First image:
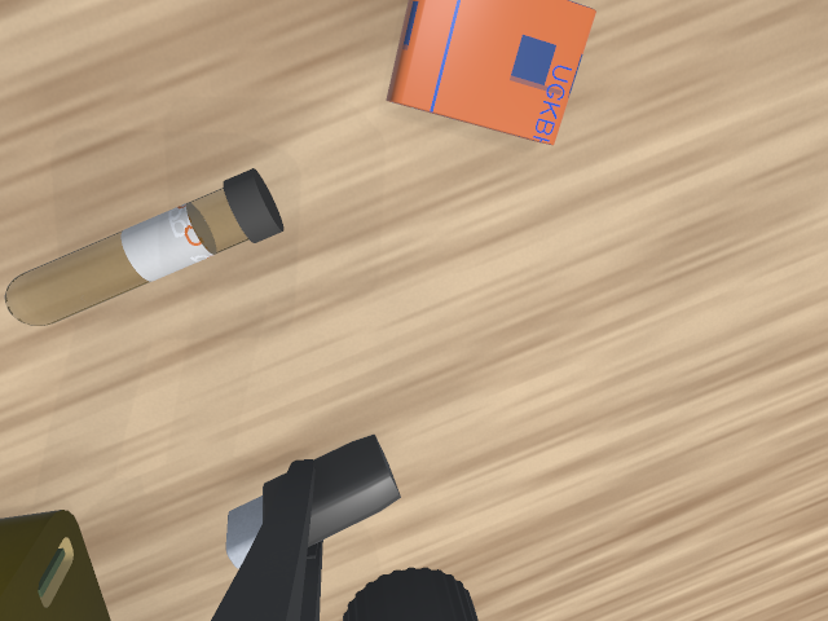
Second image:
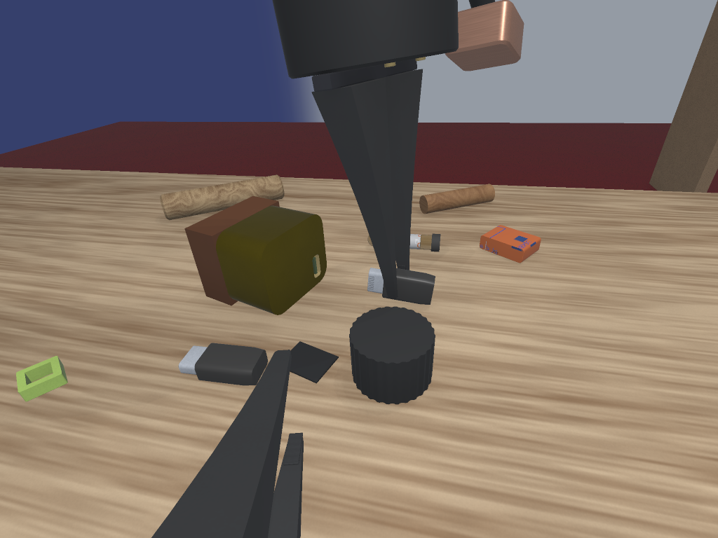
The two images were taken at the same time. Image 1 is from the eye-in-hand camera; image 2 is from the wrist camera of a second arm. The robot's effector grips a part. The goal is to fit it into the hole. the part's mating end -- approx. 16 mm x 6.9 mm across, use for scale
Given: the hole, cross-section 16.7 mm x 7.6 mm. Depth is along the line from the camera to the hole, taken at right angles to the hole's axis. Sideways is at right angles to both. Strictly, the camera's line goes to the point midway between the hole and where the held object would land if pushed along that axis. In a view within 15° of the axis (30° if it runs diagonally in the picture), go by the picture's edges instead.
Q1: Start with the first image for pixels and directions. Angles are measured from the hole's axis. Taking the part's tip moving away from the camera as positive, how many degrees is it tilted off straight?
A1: 7°
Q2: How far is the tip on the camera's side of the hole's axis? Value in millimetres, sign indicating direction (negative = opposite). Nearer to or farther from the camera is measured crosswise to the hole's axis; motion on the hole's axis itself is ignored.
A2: 0.8
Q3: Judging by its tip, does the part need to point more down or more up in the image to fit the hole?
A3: up
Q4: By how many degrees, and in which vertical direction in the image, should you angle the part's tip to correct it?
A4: 17° up
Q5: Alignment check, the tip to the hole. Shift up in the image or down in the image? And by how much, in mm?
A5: down, 1.0 mm
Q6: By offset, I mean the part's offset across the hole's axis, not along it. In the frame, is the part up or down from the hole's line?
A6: It's up from the line in the frame.
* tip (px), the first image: (233, 539)
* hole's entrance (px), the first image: (56, 570)
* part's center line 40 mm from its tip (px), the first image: (382, 466)
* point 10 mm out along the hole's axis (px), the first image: (101, 563)
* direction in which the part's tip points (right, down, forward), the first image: [-0.91, 0.41, -0.11]
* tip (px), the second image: (368, 279)
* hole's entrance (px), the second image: (316, 266)
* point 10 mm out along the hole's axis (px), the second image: (328, 269)
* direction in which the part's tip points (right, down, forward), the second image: [-0.97, -0.17, 0.15]
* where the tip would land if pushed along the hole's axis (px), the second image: (317, 265)
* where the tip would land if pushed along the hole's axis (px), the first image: (55, 566)
